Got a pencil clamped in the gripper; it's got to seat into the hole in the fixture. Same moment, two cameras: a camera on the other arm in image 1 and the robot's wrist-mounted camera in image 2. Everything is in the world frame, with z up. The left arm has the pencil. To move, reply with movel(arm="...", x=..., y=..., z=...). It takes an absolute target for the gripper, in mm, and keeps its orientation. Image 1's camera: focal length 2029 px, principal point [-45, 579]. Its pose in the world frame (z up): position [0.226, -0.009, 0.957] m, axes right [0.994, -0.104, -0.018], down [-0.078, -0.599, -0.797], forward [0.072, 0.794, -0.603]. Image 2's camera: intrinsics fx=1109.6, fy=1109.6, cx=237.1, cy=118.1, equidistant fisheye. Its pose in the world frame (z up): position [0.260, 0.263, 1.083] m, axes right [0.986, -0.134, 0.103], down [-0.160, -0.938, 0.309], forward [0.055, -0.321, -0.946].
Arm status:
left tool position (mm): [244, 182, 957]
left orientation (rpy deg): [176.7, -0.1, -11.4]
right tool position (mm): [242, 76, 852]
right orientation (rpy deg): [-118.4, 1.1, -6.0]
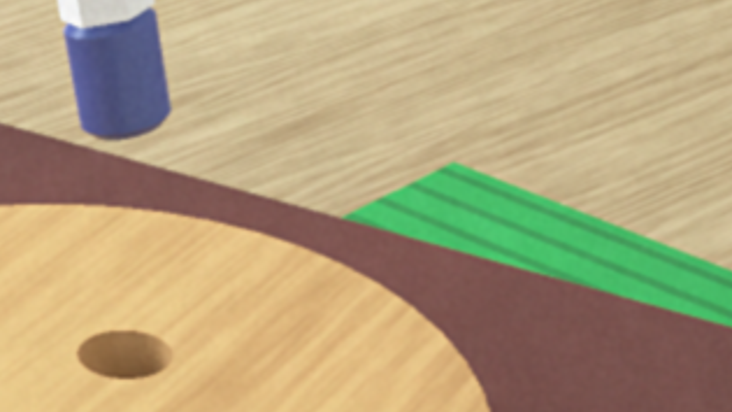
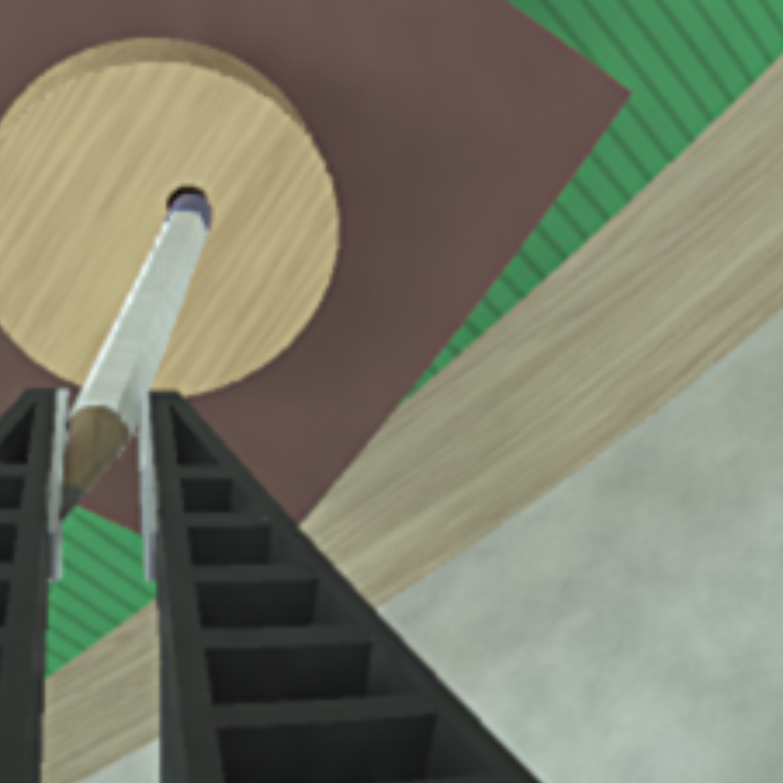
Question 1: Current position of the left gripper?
[244, 182, 957]

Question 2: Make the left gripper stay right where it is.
movel(arm="left", x=244, y=182, z=957)
